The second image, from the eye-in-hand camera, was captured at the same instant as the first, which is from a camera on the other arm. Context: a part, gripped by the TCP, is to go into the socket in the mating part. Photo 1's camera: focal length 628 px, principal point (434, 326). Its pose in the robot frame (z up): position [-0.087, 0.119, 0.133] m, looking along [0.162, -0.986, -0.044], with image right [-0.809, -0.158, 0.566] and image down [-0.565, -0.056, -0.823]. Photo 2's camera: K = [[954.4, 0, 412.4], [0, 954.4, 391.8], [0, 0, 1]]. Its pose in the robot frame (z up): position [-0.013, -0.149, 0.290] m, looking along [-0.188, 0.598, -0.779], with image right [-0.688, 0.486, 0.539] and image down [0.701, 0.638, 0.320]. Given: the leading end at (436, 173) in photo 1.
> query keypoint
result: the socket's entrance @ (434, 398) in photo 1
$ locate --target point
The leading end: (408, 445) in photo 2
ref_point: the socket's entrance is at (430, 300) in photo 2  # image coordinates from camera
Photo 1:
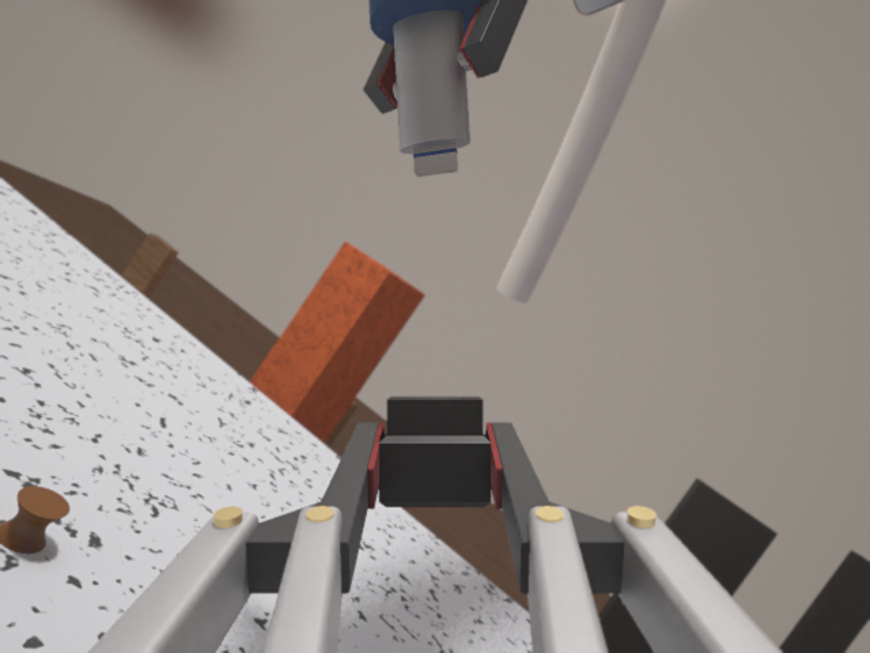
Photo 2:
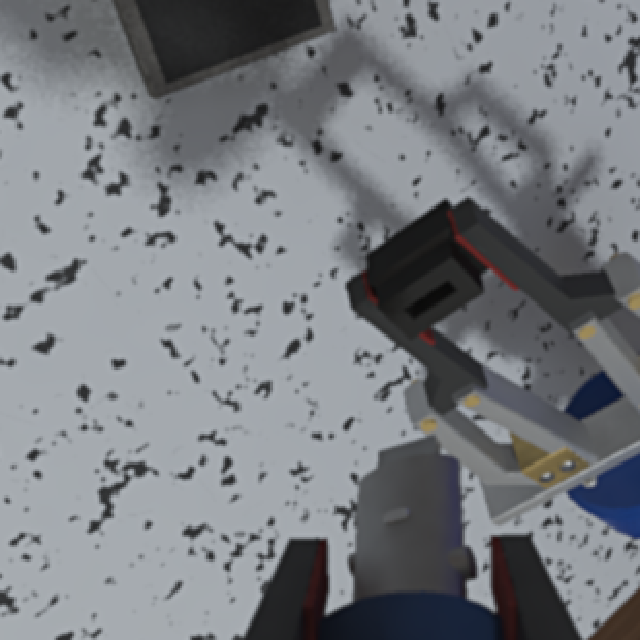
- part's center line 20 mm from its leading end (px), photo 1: (432, 98)
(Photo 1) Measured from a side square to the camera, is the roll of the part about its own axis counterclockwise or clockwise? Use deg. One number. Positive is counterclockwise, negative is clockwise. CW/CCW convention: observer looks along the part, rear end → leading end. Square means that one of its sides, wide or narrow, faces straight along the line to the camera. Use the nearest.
-14
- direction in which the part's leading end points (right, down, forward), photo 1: [0.05, 1.00, -0.06]
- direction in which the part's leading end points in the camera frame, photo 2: [0.00, -0.69, 0.73]
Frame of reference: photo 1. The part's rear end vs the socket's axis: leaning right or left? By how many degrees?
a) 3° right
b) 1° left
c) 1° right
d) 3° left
d
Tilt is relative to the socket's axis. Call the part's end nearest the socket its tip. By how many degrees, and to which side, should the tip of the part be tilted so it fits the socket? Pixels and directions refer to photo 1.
3° to the left
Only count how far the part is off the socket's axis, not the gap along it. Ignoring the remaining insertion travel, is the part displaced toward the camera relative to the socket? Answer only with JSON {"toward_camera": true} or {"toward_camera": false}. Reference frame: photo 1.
{"toward_camera": false}
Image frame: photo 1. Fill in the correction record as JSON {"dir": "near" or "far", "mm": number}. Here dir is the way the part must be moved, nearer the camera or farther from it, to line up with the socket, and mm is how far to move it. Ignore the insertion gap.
{"dir": "near", "mm": 12.6}
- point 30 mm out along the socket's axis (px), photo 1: (434, 271)
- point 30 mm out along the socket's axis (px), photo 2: (439, 385)
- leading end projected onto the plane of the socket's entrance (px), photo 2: (397, 264)
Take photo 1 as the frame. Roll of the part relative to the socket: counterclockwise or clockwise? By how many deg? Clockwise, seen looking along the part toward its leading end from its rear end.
15° clockwise
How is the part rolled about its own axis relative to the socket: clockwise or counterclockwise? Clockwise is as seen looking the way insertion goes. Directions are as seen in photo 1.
clockwise
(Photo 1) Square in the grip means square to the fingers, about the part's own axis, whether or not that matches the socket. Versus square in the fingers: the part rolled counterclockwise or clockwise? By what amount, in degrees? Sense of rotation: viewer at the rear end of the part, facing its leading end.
23° counterclockwise
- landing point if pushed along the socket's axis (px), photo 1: (436, 395)
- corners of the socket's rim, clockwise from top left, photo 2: (403, 309), (447, 280), (457, 290), (413, 319)
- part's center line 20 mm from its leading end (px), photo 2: (408, 534)
